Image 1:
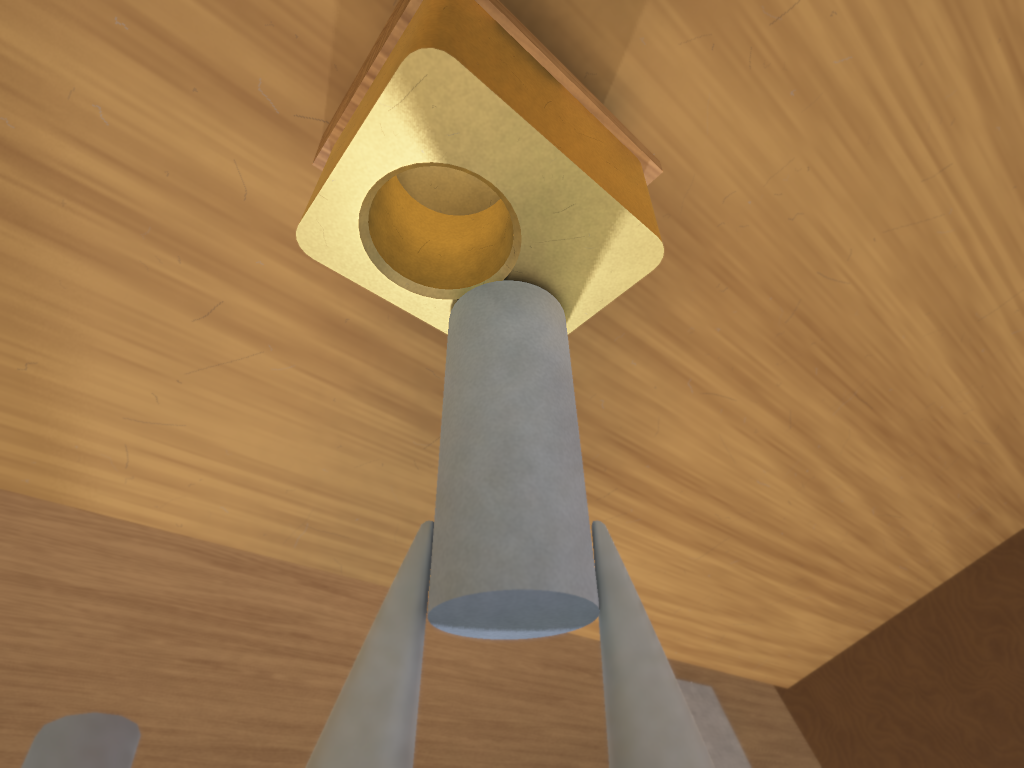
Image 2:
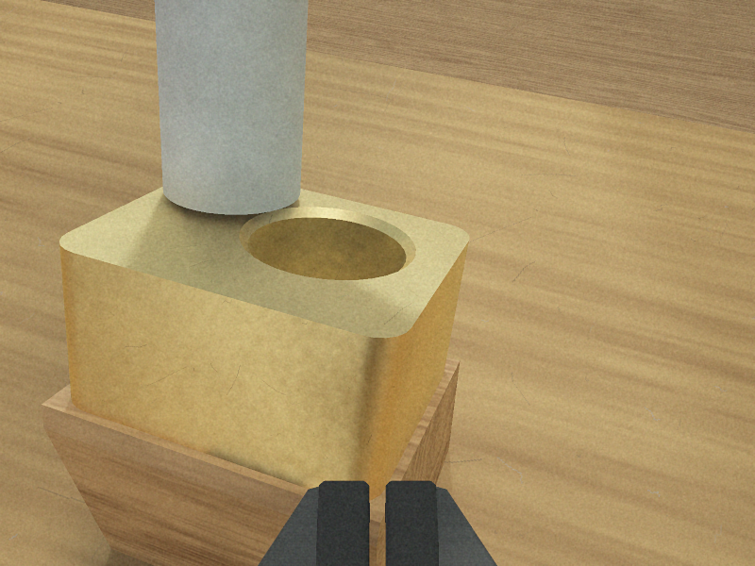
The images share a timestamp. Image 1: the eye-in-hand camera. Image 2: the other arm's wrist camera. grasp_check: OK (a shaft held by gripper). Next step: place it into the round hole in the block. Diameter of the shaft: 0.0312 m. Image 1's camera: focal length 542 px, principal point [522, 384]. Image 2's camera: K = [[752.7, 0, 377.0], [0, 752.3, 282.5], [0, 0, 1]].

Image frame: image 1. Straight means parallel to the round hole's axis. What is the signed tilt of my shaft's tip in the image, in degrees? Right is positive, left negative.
-2°
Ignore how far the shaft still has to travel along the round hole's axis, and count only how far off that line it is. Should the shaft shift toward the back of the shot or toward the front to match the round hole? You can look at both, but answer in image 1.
Toward the front
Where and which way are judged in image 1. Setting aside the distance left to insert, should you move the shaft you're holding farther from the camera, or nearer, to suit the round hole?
Nearer
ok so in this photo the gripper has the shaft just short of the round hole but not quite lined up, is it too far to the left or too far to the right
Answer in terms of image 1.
too far to the right
